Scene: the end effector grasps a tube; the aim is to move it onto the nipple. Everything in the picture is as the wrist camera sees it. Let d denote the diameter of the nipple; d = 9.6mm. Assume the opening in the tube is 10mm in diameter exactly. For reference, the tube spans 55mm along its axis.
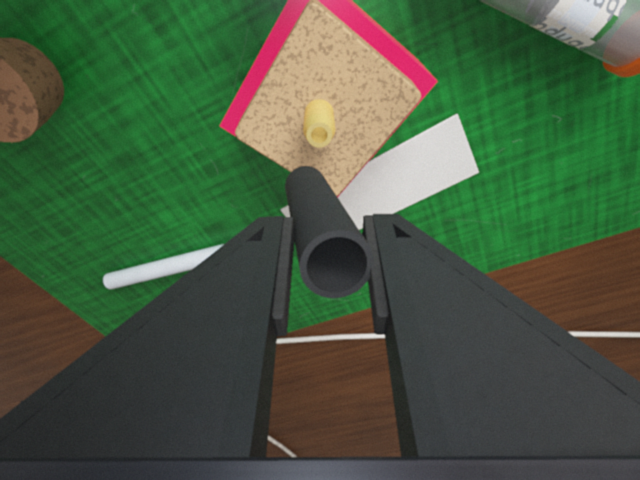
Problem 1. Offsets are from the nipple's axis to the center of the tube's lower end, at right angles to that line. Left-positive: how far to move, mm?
-3.8 mm
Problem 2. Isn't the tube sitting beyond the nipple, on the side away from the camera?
Yes
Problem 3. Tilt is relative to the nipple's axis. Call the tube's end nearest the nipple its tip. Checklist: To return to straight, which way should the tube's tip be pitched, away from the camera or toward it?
The tip should be pitched 16° toward the camera.
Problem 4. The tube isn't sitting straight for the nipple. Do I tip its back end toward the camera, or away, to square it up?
Away
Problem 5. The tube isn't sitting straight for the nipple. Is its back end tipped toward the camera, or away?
Toward
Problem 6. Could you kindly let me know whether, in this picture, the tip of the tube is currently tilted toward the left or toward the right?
The tip is tilted toward the left.
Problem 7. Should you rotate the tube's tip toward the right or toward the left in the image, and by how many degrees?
Toward the right, 7°
